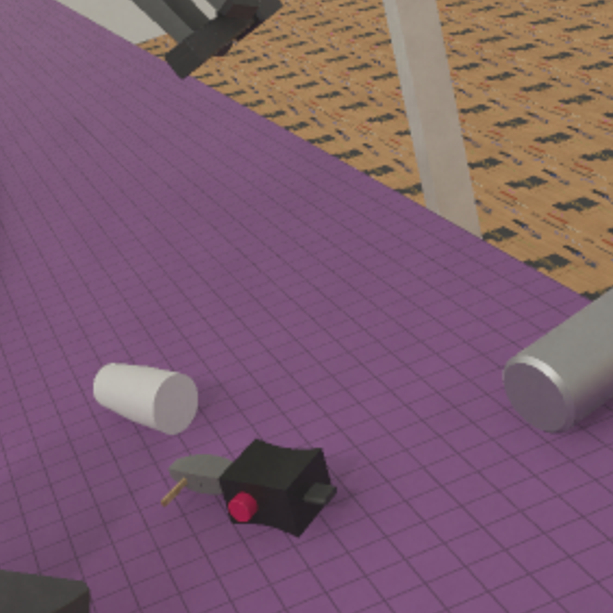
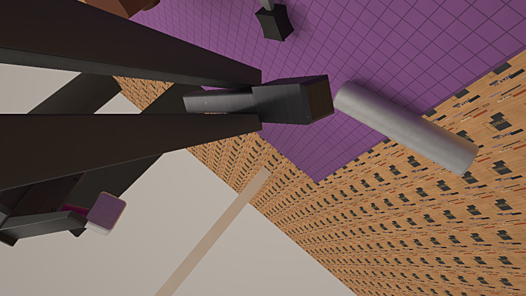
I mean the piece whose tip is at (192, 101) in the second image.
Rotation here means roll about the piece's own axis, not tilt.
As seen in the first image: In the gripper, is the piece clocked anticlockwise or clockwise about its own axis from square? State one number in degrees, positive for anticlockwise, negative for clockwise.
-16
